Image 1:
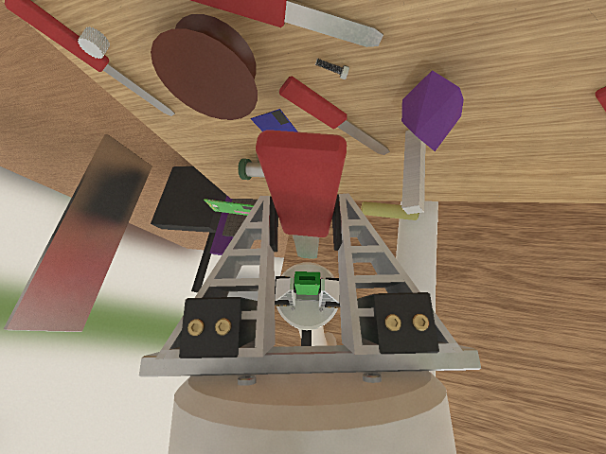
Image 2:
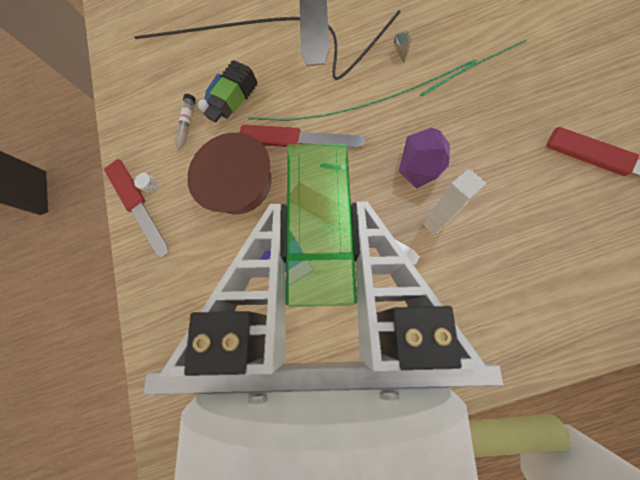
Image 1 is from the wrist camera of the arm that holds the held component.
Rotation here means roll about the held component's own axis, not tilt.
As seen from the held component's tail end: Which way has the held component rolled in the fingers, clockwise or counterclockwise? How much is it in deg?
clockwise, 7.4°
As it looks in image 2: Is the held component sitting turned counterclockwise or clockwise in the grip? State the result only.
counterclockwise
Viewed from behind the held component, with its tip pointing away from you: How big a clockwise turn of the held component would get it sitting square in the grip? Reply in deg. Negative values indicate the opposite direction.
-7.4
